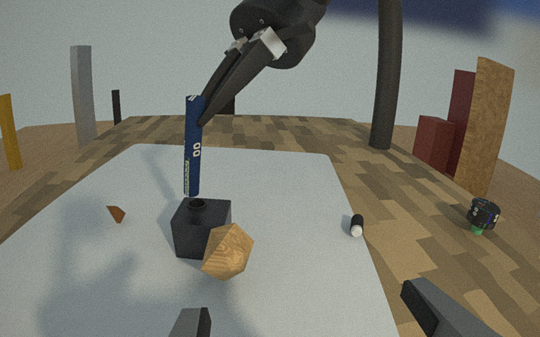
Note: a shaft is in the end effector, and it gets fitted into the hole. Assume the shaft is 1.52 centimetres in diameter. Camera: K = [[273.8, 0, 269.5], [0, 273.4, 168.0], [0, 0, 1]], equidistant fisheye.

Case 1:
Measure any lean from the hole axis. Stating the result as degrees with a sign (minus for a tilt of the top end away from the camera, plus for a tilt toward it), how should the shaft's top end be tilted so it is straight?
-11.9°
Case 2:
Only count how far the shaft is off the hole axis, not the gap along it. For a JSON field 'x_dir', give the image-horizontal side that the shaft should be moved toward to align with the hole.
right
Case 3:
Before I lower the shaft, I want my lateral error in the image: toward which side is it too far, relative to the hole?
The left.
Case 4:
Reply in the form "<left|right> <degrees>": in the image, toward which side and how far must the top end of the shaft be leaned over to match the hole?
left 4.4
